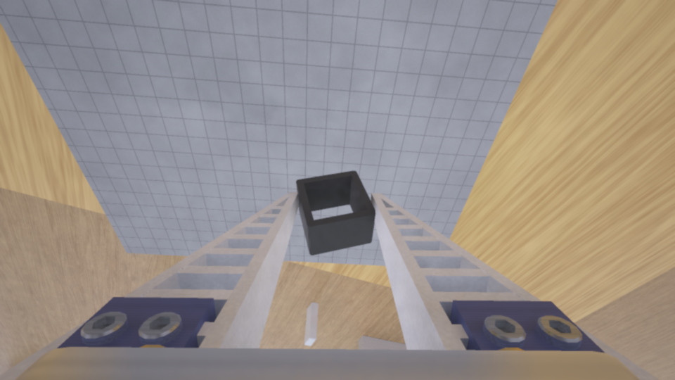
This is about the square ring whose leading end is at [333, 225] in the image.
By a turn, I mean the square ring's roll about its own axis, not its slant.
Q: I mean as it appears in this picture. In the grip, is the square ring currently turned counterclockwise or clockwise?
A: Counterclockwise
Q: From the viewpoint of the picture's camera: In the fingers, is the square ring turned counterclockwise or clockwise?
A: Counterclockwise
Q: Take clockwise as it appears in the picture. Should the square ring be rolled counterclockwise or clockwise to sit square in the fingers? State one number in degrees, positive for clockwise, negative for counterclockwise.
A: 15
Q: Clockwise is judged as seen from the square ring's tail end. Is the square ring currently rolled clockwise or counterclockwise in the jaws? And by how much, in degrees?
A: 15 deg counterclockwise
